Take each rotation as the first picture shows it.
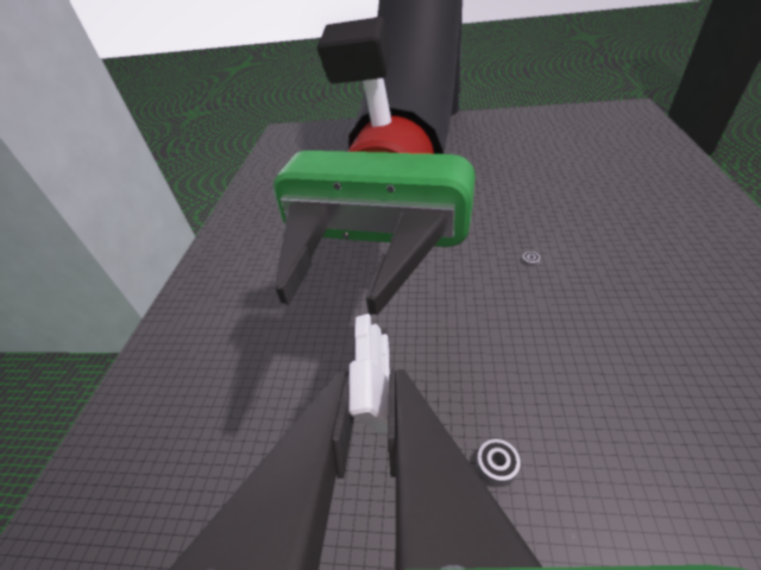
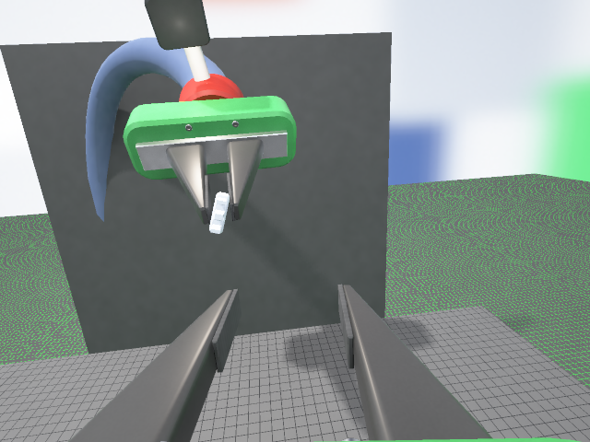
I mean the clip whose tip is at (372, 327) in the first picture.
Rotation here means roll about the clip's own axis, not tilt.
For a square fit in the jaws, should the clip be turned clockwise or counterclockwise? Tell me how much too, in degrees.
20° clockwise
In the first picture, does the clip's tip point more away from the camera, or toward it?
away
